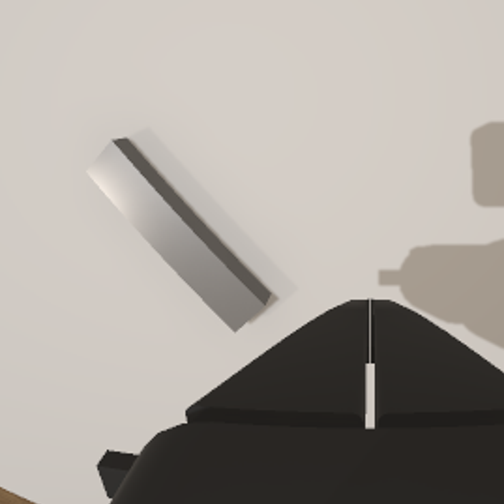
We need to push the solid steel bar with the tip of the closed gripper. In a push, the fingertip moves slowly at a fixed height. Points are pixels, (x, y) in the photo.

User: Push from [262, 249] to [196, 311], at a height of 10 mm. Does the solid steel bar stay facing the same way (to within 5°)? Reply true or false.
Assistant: false
